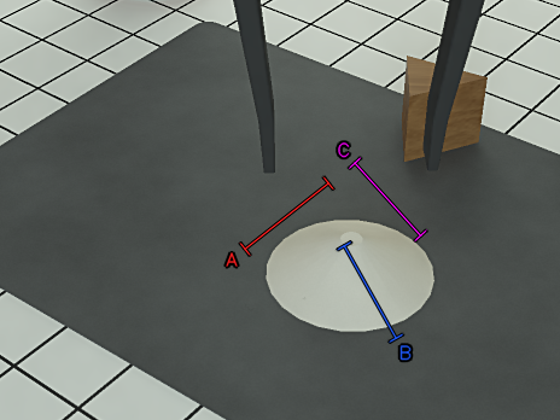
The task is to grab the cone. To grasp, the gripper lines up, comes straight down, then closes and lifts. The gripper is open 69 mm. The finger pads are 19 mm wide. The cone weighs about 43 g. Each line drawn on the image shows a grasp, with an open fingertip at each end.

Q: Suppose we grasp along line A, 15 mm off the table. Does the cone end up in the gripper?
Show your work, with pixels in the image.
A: Open fingertips: (245, 249) and (328, 183)
Way in: clear.
Between the pads: nothing. They close 9 mm short of it.
Answer: No
